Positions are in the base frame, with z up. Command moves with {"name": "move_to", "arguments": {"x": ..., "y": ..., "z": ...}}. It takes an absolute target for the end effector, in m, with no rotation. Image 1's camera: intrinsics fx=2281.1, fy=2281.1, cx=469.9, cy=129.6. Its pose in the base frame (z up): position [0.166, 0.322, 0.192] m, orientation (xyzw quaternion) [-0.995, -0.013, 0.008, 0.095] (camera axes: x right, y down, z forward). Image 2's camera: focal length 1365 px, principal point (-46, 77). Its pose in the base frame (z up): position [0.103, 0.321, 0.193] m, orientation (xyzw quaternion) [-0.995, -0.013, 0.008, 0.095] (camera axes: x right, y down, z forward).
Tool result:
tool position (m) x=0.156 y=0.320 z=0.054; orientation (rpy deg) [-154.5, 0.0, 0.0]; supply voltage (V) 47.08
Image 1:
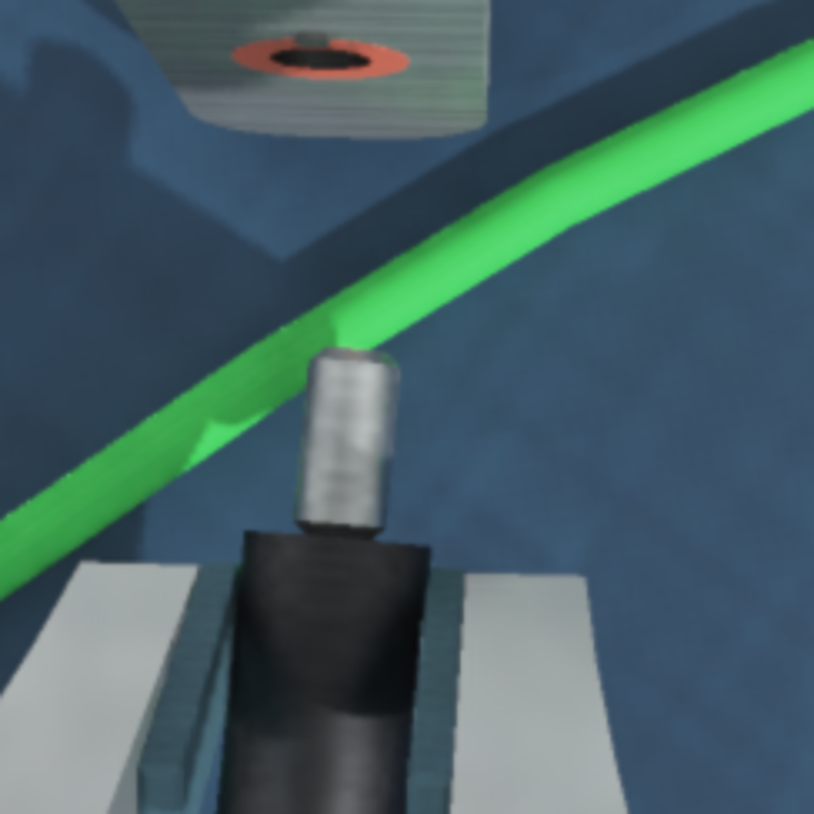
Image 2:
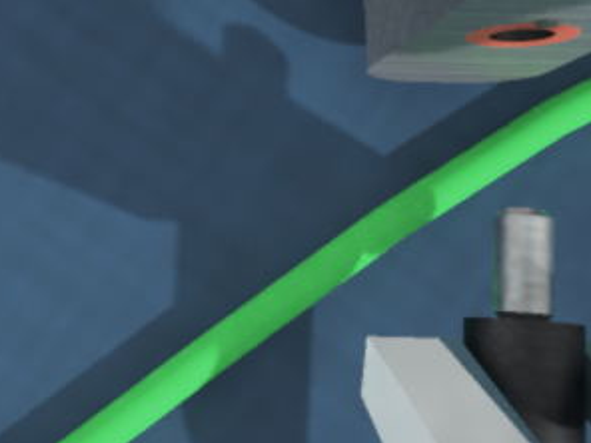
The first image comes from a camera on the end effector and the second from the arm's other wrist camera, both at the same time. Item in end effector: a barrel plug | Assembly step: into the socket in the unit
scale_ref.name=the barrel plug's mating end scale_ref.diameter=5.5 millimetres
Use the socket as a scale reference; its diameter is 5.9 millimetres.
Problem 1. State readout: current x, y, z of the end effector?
x=0.156 y=0.320 z=0.054
